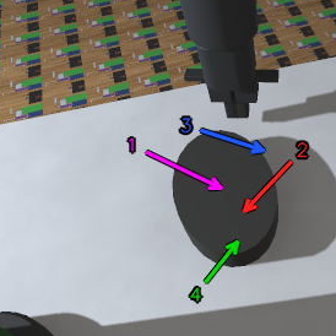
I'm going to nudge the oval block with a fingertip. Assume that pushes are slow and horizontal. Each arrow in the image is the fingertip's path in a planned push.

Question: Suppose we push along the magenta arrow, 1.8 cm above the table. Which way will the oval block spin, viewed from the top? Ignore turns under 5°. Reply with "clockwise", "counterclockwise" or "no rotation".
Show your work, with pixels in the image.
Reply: The push goes from [147, 152] to [220, 187].
In the image, it goes mostly right.
The center of mass is at [226, 193]. Projected to the push's height, it's at [225, 189].
The push's line passes through the center of mass.
Pushing right, through the center of mass, slides it with almost no turn.
Answer: no rotation
